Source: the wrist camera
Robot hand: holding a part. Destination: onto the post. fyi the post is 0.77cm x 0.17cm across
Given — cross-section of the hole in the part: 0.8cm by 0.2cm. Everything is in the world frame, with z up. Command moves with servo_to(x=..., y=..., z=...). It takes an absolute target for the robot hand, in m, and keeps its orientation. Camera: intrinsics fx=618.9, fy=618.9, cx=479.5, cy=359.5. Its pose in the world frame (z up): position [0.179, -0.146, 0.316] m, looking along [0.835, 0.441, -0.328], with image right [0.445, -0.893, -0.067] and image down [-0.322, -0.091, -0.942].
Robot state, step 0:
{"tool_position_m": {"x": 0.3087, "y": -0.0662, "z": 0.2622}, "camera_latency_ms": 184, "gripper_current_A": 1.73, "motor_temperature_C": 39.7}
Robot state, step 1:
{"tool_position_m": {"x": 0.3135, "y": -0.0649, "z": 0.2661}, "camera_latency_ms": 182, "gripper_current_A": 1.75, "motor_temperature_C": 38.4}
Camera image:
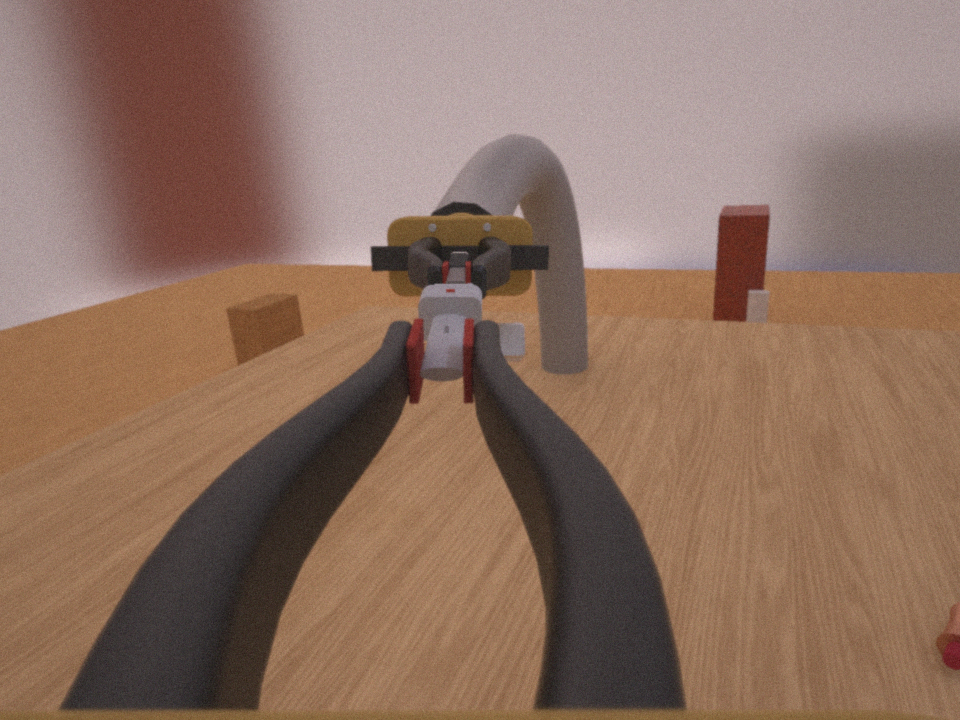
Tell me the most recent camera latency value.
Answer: 182 ms

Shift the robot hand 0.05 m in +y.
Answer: servo_to(x=0.3135, y=-0.0149, z=0.2661)

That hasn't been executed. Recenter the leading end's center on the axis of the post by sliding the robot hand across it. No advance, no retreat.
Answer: servo_to(x=0.3135, y=-0.0649, z=0.2661)
